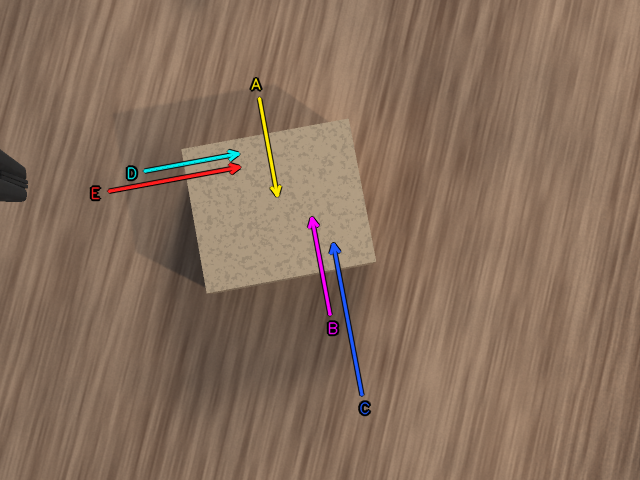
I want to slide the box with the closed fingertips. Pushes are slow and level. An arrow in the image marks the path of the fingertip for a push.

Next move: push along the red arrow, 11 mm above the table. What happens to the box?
It slides, and turns clockwise by about 15° (seen from above).
